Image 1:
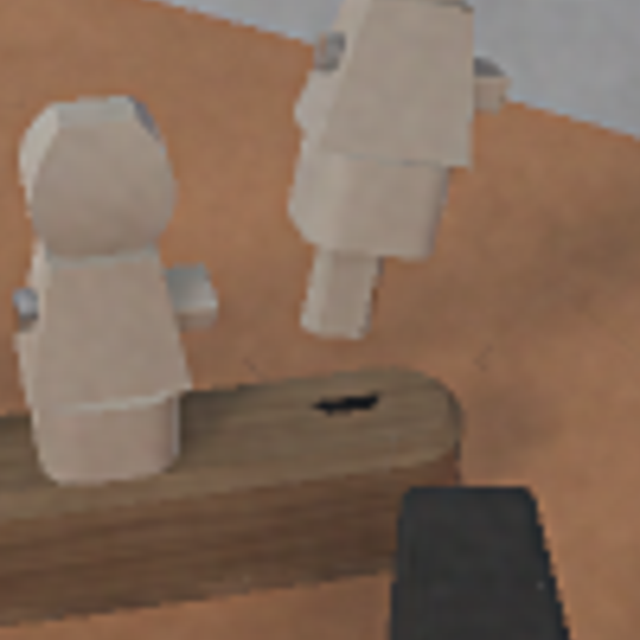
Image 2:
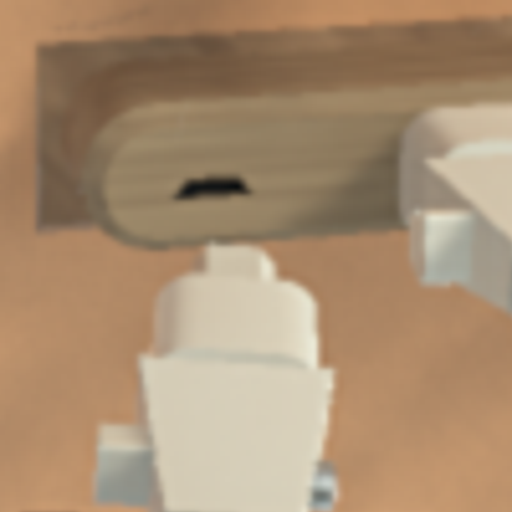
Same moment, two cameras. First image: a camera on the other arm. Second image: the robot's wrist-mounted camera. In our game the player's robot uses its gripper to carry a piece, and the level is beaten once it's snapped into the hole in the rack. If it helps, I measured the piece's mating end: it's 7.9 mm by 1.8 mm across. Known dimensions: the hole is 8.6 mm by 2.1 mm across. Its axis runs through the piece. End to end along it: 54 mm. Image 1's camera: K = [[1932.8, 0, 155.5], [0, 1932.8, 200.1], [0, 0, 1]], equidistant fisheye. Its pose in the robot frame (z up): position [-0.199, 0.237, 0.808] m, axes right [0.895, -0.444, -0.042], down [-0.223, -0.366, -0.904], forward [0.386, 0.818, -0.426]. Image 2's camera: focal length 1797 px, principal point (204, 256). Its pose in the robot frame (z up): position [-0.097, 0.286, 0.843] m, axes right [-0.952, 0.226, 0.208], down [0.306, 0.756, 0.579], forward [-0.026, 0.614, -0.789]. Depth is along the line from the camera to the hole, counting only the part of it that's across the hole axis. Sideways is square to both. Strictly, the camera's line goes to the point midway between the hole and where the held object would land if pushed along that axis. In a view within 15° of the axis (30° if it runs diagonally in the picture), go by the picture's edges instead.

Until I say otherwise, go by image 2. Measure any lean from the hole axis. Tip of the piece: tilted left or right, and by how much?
Right by 18.3°
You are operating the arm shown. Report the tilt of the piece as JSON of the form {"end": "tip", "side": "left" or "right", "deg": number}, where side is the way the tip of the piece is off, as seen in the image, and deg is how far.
{"end": "tip", "side": "right", "deg": 18.3}
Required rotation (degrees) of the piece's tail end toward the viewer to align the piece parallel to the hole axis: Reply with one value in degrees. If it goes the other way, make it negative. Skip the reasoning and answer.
+6.3
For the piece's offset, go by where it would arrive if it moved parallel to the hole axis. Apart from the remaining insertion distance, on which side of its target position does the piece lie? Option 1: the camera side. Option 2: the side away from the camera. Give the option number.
2
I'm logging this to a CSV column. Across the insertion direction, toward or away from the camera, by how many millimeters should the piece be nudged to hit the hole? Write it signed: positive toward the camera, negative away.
4
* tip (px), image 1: (336, 333)
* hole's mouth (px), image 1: (348, 404)
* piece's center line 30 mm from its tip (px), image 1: (396, 71)
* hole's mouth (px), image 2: (212, 187)
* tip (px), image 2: (233, 252)
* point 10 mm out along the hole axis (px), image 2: (235, 225)
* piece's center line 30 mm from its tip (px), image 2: (231, 470)
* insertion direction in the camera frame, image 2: [-0.21, -0.40, 0.89]
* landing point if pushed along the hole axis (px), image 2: (218, 226)
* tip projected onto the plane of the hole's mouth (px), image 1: (333, 379)
